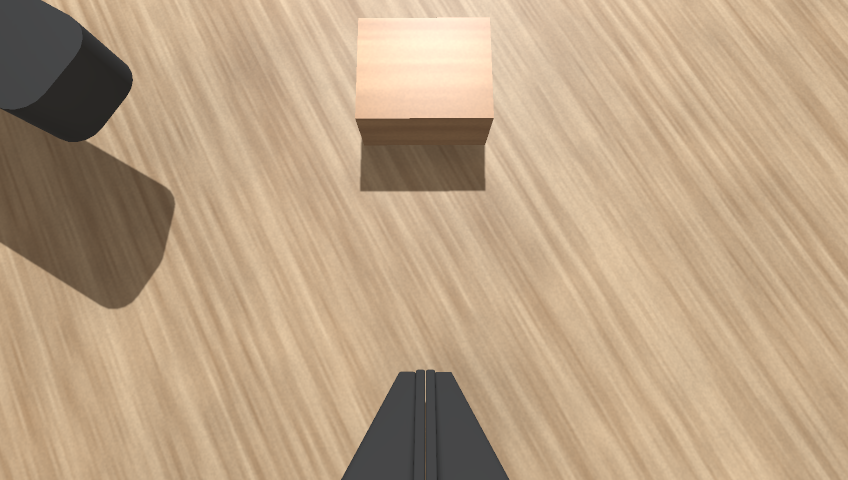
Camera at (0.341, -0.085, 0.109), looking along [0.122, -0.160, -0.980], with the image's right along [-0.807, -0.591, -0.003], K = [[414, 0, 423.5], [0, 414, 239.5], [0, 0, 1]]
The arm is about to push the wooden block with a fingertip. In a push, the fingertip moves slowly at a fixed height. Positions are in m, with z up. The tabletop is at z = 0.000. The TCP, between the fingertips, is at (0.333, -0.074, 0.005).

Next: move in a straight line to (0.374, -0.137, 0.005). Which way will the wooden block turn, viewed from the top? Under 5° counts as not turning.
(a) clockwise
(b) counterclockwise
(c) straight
b

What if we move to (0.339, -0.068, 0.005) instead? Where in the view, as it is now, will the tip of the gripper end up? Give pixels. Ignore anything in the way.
(388, 389)

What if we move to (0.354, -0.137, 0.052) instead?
(556, 6)
